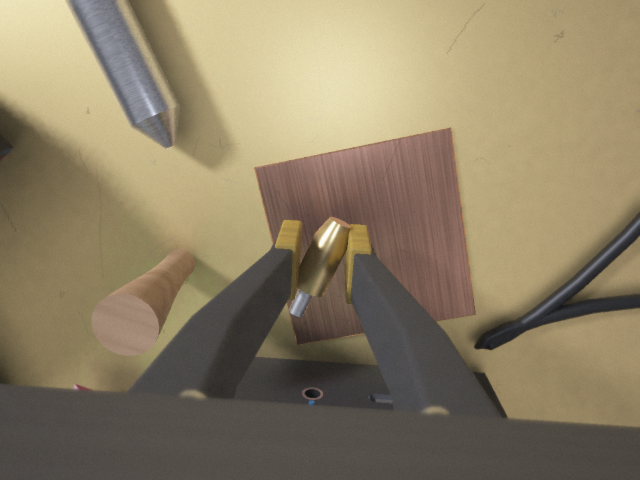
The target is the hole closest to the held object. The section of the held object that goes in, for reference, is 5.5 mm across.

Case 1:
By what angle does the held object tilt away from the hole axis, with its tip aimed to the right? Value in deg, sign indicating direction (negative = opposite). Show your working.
Tip at x=295, y=314
30 mm back along its center line: x=332, y=238
If it were straight, that would be at x=299, y=230
The difference has a component of 33.5 px to the right
At about 3.04 px/mm, that's 33.5 / 3.04 = 11.0 mm
Its tail end leans asin(11.0 / 30) = 22° that way, so its tip points to the left
Final answer: -22

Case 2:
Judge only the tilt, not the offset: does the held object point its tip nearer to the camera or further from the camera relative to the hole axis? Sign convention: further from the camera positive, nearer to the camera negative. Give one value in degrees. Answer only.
-1

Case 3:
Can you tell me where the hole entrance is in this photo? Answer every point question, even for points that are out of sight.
x=312, y=393

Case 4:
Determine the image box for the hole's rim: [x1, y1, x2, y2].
[304, 389, 320, 398]

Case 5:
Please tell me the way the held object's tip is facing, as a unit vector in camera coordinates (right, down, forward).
[-0.42, 0.87, 0.25]

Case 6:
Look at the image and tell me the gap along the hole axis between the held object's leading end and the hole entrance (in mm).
31.0 mm

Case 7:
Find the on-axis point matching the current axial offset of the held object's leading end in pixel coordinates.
x=317, y=315

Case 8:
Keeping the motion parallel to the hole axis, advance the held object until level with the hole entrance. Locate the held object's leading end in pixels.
x=291, y=392
